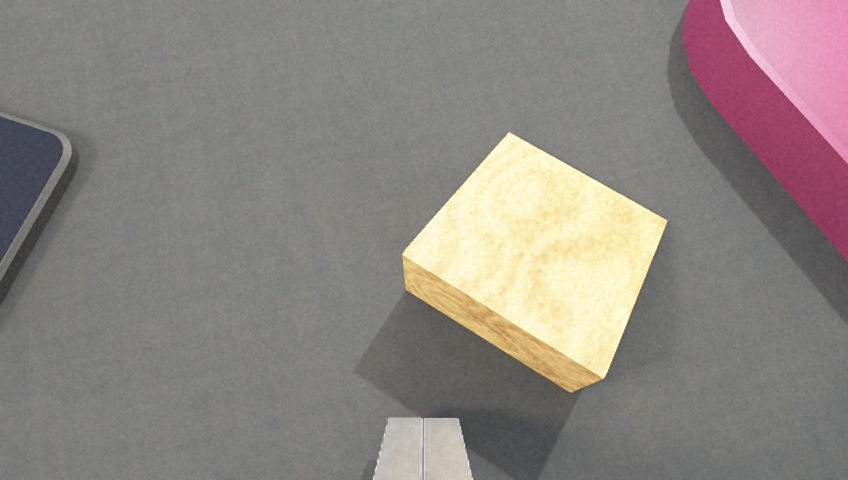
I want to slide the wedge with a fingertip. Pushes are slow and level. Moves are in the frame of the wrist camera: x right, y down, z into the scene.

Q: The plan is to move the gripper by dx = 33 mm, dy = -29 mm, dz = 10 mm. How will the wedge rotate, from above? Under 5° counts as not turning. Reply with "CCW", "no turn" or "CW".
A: CCW

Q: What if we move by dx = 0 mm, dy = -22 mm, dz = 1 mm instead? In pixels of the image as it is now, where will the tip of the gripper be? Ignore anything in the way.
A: [423, 362]
